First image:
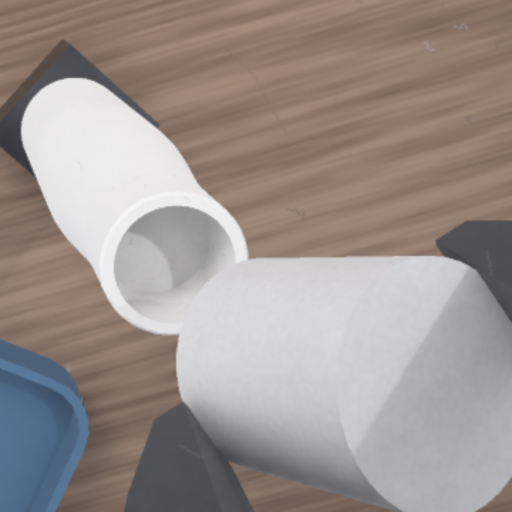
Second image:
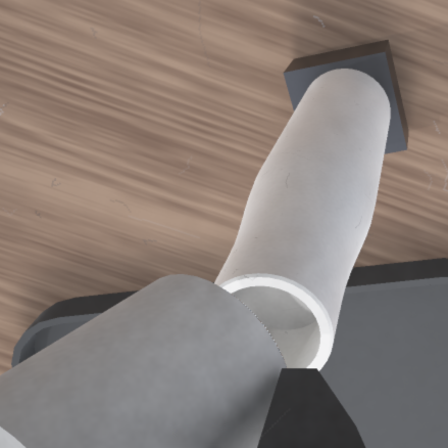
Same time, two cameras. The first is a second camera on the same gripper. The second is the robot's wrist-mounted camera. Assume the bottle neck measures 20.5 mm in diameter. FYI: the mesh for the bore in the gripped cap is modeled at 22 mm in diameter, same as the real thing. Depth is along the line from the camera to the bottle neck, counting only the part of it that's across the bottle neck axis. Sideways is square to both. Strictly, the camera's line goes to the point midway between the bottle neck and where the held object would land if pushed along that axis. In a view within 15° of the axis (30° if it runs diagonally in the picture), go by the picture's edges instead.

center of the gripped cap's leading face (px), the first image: (263, 362)
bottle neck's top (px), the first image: (174, 265)
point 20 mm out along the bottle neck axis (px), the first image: (211, 314)
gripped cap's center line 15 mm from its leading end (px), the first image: (353, 374)
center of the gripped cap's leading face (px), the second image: (213, 365)
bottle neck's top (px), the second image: (265, 334)
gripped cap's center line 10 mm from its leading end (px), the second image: (150, 415)
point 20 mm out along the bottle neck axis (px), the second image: (231, 427)
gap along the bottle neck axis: 19 mm
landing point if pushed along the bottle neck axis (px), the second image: (249, 282)
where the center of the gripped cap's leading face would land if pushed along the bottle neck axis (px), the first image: (220, 308)
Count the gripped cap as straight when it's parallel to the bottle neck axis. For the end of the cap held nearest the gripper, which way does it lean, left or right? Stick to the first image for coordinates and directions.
right
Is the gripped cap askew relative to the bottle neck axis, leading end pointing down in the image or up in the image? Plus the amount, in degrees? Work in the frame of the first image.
16 deg down
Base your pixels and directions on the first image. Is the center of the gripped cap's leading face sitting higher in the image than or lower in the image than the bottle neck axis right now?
lower
